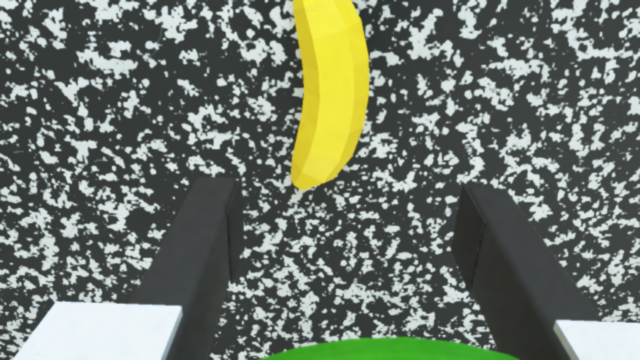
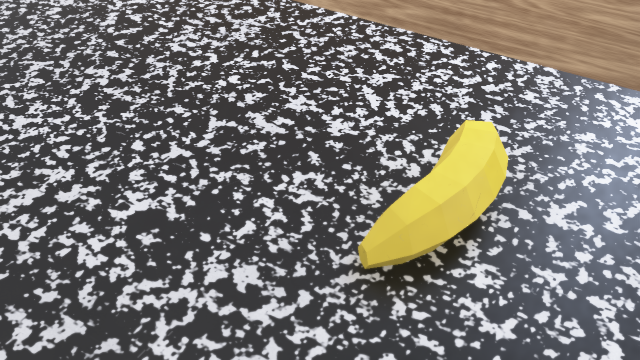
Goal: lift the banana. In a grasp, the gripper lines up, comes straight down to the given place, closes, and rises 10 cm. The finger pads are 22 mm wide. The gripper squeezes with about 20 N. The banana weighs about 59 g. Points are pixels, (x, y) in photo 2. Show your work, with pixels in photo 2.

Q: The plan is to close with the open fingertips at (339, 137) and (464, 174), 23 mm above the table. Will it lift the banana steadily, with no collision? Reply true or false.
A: Way in: a finger hits the banana at (468, 163).
Answer: false
